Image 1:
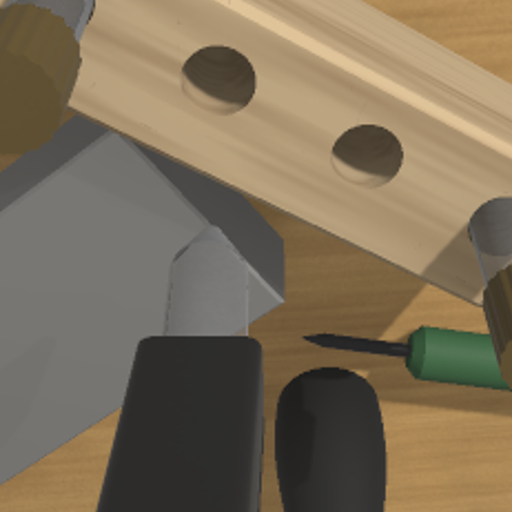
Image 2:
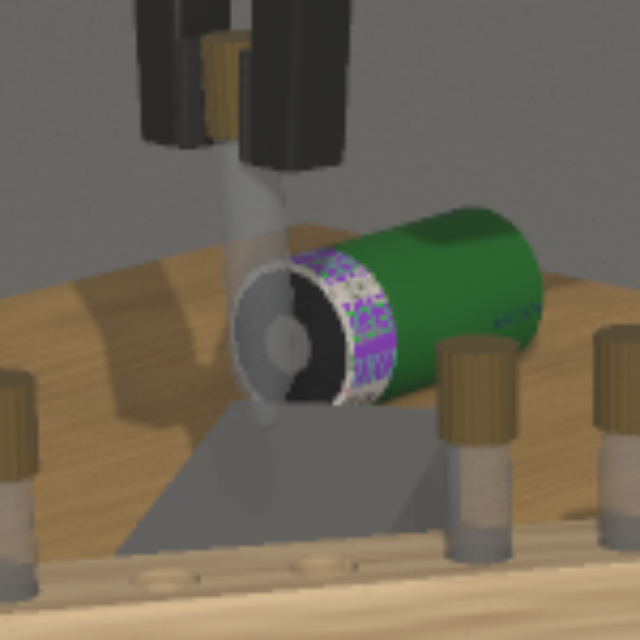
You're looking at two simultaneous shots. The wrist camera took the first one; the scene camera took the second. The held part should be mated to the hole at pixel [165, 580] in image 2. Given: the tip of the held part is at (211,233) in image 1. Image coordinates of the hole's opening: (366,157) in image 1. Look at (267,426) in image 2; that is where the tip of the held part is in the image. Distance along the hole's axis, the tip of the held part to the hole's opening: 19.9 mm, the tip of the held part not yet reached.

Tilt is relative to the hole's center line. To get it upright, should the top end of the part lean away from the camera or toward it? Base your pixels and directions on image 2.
toward

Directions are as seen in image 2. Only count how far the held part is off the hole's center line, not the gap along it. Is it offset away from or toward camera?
Away

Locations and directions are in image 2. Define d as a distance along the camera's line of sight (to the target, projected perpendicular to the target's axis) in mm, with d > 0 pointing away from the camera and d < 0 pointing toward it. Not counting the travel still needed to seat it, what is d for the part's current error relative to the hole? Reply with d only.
15

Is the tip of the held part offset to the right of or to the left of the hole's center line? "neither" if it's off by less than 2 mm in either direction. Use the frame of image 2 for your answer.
Right

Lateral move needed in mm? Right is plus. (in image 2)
-17 mm

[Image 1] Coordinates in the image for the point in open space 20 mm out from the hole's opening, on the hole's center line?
(377,226)

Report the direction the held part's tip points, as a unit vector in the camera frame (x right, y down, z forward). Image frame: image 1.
[-0.04, -0.58, 0.81]

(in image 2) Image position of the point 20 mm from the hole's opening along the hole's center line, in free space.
(160,455)

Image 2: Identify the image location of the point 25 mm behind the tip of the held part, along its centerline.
(256,268)

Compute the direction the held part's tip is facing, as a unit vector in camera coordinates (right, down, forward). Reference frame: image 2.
[0.04, 0.92, 0.38]

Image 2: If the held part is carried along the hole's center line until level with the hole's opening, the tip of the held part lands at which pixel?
(270,548)

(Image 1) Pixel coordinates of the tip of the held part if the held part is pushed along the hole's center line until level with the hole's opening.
(217,163)

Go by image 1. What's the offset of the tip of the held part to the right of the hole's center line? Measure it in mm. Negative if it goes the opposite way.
-22

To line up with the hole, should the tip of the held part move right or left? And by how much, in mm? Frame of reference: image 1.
Right, 22 mm
